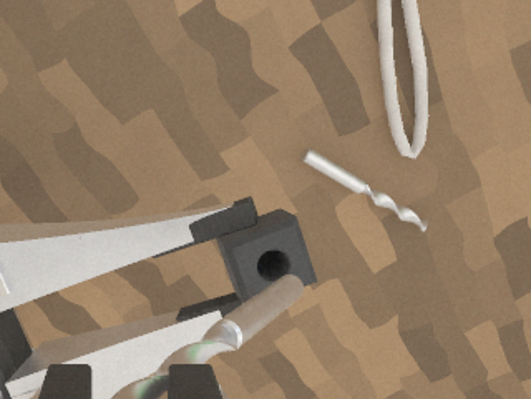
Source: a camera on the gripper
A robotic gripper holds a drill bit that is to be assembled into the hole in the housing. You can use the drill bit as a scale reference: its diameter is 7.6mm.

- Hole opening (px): (273, 266)
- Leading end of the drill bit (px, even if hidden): (291, 287)
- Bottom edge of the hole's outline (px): (272, 281)
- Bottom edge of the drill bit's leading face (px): (290, 297)
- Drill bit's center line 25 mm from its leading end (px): (253, 315)
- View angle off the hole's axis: 17 degrees
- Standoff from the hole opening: 28.4 mm
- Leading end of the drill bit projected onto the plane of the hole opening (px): (269, 265)
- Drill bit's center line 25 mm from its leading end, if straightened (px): (317, 311)
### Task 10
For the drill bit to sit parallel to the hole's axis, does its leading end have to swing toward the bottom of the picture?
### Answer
Yes
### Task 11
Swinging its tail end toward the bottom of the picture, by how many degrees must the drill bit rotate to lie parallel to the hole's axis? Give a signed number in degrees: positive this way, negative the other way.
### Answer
-5
